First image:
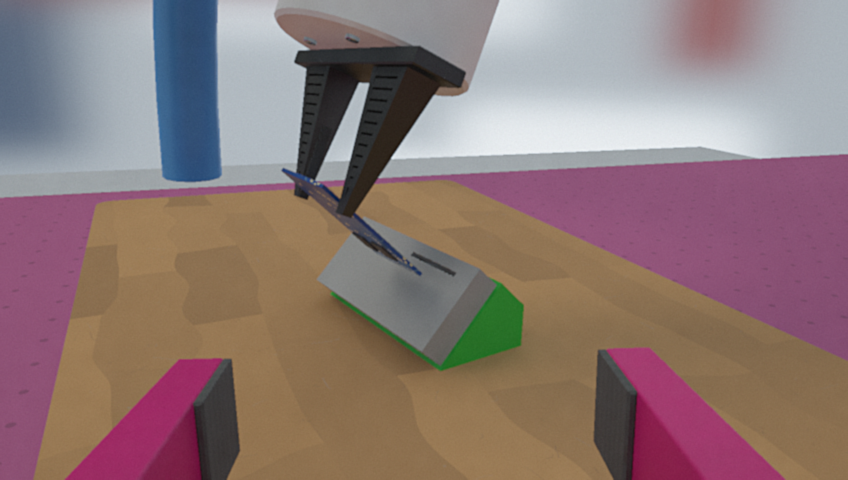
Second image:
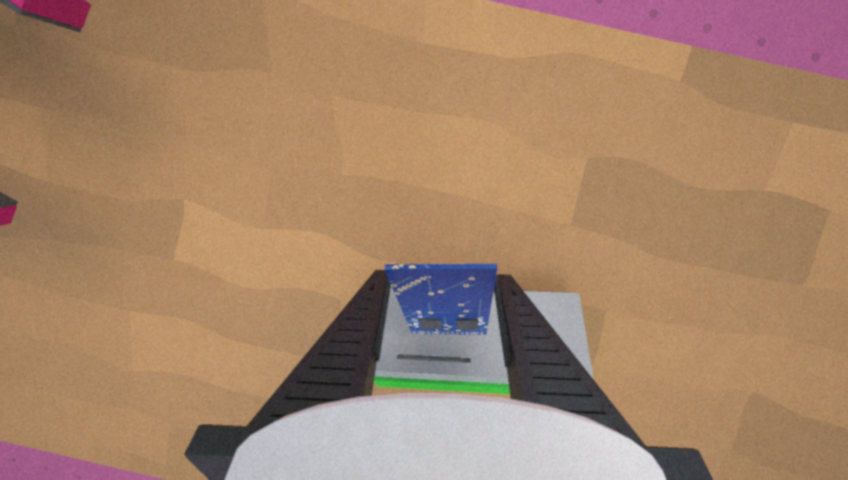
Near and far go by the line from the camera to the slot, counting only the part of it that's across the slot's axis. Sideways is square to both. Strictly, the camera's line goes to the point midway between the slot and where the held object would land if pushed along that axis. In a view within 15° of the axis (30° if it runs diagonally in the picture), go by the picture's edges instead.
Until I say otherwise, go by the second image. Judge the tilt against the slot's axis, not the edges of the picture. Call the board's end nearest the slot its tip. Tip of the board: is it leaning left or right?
Right.
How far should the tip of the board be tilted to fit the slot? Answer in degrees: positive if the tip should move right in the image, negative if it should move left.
-3°
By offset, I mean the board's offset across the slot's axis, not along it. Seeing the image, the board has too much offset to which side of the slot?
The right
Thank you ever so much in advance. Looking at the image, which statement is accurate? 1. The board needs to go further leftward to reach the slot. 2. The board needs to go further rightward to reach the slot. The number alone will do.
1
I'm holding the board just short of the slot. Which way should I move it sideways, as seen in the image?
Left.
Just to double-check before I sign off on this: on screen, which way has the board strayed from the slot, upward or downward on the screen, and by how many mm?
Upward, 8.1 mm
